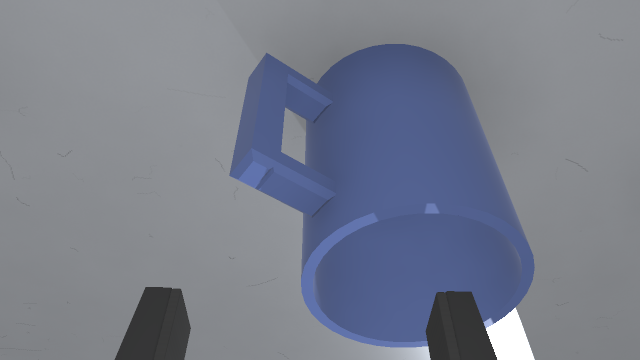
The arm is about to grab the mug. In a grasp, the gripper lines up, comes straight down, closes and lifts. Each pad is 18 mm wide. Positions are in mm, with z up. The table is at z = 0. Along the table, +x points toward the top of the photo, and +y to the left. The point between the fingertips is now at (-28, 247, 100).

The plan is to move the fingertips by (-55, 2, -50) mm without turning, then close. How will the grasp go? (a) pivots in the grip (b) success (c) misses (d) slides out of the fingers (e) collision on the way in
c

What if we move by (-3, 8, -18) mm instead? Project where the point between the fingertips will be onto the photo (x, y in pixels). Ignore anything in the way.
(283, 265)

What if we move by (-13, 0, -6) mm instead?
(309, 319)

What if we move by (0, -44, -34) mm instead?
(451, 218)

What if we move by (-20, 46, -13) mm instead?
(161, 312)

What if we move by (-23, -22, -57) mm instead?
(371, 216)

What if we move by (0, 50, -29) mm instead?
(148, 231)
